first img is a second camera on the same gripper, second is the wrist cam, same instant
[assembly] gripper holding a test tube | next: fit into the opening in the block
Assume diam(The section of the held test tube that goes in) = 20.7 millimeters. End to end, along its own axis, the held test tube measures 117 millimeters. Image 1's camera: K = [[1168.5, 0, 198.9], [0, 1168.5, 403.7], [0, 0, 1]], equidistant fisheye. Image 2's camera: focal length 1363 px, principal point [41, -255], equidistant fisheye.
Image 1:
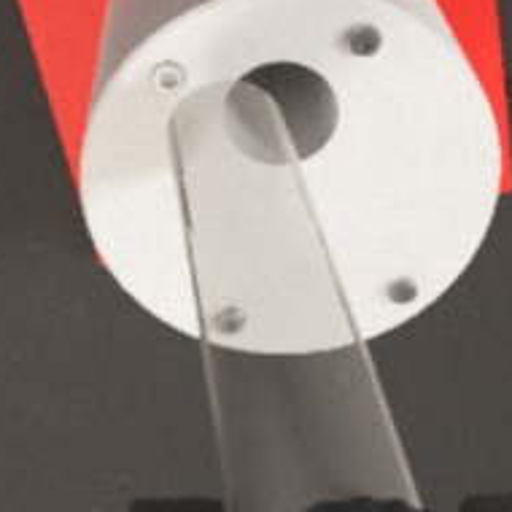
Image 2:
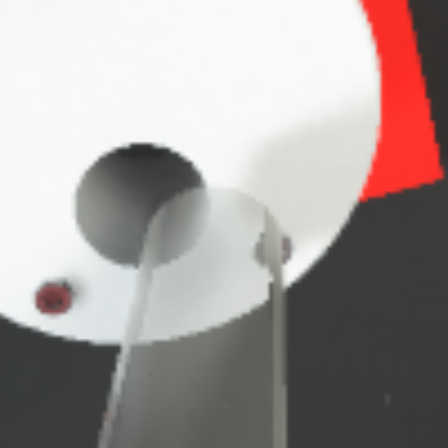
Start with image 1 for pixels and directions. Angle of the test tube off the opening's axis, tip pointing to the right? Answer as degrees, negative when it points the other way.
-5
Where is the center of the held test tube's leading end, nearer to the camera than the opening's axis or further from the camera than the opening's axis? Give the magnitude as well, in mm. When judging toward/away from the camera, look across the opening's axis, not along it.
3.5 mm nearer
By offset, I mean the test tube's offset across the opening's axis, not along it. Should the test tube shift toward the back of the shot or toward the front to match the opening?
Toward the back
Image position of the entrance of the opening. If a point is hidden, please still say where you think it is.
[281, 114]
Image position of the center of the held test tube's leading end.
[225, 131]
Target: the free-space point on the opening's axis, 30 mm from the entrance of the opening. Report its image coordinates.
[294, 192]
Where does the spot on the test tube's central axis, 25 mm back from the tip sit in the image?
[243, 201]
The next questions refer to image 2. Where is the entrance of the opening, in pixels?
[141, 206]
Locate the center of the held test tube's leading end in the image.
[213, 246]
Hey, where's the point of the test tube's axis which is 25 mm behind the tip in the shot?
[206, 320]
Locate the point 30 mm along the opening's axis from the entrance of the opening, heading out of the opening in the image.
[142, 286]
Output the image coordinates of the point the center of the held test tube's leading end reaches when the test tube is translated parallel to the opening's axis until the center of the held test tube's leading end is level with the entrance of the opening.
[210, 217]
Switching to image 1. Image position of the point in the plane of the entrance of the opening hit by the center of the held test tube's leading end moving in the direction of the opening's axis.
[223, 103]
